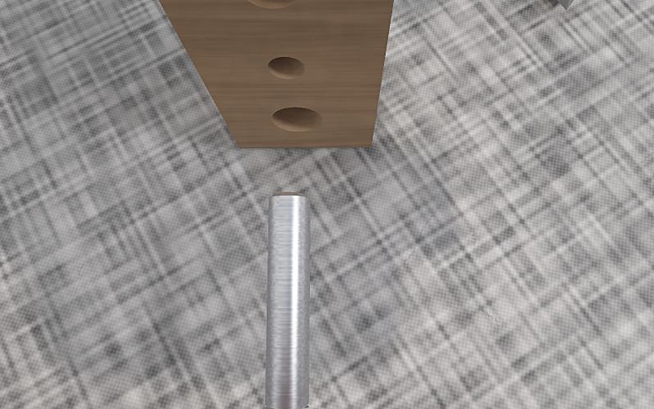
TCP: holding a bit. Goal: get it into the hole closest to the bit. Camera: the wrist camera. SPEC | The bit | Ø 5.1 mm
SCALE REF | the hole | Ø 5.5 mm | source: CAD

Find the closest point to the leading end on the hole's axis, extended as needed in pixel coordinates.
(282, 204)
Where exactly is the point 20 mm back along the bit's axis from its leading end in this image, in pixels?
(287, 360)
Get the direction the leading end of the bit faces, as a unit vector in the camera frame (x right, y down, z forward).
[0.00, -0.99, 0.11]
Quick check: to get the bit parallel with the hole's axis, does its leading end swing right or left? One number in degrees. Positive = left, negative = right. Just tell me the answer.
-1
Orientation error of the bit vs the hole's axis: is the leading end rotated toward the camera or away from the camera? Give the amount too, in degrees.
toward, 9°
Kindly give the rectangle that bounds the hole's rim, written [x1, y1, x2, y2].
[267, 56, 305, 78]
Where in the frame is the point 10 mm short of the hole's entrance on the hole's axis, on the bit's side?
(284, 130)
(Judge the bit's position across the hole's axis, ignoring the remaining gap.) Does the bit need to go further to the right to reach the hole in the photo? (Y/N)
N
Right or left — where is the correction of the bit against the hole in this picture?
Left
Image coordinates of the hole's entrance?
(286, 68)
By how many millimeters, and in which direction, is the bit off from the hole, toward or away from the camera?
4 mm toward the camera
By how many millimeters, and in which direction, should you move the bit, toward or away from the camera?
4 mm away from the camera
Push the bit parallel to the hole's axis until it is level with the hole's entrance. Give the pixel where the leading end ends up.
(293, 50)
